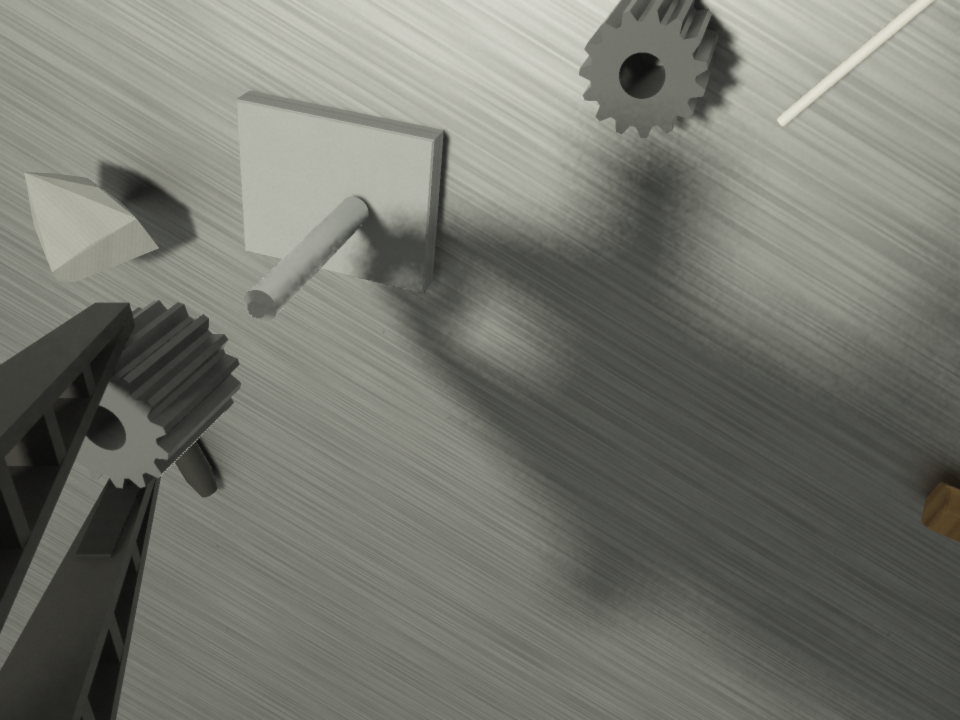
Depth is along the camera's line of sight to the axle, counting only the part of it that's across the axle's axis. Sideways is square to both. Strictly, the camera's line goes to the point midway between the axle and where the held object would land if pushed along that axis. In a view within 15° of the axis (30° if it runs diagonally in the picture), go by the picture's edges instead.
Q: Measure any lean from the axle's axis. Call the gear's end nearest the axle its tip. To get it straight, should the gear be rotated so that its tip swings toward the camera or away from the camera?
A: Toward the camera
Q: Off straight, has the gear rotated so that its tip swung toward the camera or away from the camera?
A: Away from the camera
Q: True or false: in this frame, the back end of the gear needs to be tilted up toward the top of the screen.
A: False
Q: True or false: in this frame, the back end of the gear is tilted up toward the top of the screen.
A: True
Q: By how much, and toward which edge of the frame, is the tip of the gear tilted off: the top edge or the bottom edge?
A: 3° toward the bottom edge
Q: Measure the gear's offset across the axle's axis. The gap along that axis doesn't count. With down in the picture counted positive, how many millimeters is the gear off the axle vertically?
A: -2.9 mm
